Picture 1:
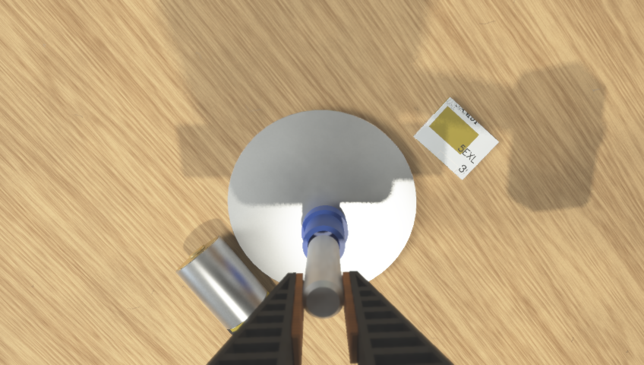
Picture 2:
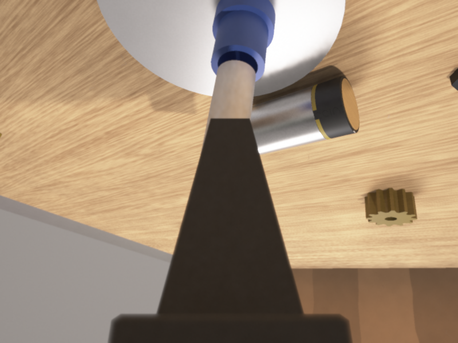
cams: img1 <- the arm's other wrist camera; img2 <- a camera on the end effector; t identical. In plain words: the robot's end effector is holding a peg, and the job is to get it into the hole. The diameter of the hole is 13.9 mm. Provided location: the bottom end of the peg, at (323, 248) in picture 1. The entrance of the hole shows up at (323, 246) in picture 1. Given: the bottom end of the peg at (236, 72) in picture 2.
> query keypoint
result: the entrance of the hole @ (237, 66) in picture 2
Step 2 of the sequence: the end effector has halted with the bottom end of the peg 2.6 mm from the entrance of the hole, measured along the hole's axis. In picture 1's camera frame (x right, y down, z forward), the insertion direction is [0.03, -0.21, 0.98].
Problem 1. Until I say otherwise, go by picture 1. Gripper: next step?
It's lined up and straight, so guide it straight in.
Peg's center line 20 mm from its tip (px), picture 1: (323, 269)
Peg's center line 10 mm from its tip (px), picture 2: (233, 94)
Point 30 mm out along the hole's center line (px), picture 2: (226, 140)
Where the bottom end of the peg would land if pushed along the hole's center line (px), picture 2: (237, 66)
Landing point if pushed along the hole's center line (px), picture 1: (323, 246)
